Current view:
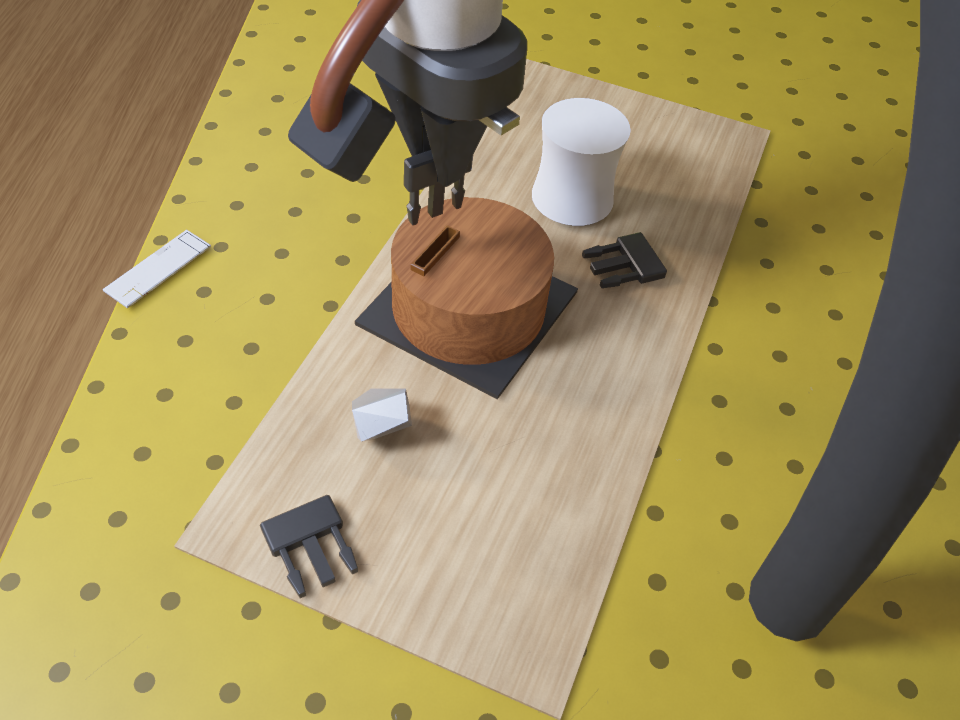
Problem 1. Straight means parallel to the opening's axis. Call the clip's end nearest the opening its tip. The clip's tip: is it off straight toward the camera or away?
Away, by 3°.
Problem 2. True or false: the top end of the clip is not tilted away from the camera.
True
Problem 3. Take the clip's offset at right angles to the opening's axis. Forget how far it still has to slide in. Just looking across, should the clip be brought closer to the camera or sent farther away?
farther away
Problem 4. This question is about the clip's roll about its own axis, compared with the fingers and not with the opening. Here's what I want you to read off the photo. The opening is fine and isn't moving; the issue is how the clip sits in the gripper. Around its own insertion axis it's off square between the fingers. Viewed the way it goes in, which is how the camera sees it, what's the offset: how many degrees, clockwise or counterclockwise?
12 degrees clockwise
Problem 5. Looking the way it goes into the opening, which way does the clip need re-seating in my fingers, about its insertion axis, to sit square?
Counterclockwise
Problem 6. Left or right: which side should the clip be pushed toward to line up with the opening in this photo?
right
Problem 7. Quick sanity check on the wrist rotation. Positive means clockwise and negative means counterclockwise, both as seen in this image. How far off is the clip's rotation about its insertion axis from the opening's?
27°
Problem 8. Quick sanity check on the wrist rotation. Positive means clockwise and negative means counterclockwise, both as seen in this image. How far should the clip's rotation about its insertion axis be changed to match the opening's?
-27°
